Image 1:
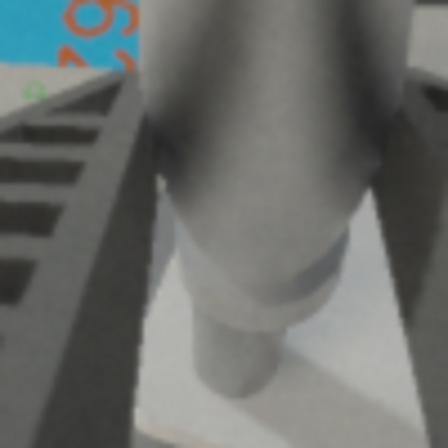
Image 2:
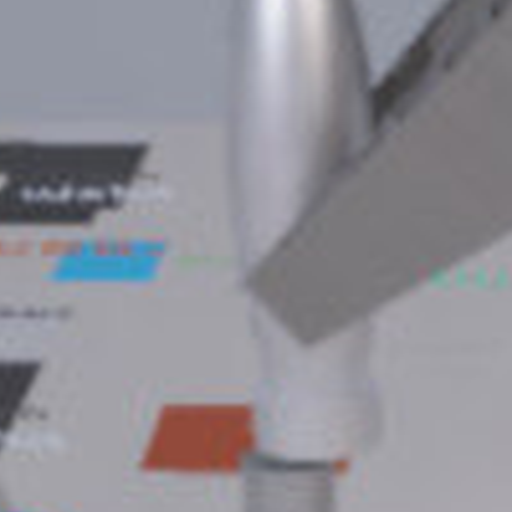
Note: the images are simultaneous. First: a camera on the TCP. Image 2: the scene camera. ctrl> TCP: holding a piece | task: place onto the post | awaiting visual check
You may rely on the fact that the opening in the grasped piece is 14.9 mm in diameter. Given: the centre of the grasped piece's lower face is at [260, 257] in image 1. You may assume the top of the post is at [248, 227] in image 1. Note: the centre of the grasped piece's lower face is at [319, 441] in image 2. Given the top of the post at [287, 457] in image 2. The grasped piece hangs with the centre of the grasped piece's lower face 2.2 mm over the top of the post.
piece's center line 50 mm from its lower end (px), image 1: [274, 28]
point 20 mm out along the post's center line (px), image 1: [254, 158]
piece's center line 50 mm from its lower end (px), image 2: [300, 123]
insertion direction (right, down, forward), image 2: [-0.02, 0.91, 0.41]
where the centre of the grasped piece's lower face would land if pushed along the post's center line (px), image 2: [319, 455]
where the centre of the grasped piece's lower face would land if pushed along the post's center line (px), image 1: [259, 263]
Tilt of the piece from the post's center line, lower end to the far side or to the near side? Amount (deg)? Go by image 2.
far side, 1 deg
